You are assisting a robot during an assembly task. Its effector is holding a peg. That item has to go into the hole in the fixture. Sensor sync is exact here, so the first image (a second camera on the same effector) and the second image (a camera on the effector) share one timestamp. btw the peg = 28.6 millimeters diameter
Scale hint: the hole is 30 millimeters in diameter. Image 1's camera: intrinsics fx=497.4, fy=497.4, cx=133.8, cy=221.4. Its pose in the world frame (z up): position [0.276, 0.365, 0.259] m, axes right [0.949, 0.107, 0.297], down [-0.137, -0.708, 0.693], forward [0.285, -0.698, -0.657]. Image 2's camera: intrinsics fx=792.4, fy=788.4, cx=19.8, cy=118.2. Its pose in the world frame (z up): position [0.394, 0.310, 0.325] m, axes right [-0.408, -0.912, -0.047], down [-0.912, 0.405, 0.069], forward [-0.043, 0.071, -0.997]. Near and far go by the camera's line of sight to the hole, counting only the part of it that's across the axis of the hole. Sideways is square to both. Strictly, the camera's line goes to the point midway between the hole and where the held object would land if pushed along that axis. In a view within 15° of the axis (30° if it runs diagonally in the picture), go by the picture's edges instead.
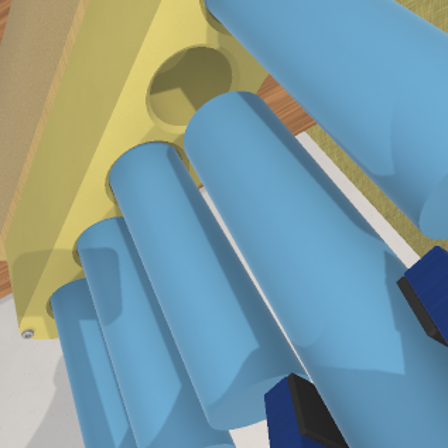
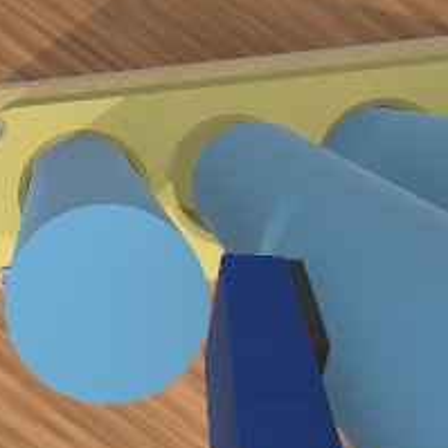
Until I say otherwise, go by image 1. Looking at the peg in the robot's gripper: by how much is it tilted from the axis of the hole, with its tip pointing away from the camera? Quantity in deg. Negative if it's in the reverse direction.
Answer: 3.7
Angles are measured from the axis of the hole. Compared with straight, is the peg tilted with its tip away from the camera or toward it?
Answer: It's tilted with its tip away from the camera.
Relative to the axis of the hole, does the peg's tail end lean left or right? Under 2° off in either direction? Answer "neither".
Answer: neither
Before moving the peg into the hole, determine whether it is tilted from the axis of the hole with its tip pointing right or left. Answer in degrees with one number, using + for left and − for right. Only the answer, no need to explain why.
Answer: -0.9
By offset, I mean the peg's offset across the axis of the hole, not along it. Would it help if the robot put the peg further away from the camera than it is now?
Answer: No
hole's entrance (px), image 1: (193, 91)
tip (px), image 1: (227, 132)
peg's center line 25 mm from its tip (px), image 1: (261, 182)
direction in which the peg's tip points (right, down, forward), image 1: [-0.25, -0.67, 0.70]
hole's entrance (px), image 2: (233, 180)
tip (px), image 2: (256, 184)
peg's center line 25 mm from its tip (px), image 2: (286, 212)
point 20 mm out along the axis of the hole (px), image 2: (252, 193)
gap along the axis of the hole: 23 mm
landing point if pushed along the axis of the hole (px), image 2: (233, 170)
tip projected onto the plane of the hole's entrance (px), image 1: (199, 94)
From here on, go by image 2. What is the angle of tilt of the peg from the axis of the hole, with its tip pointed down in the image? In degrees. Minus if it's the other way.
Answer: -3.7
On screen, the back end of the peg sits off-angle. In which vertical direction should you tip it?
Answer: Up
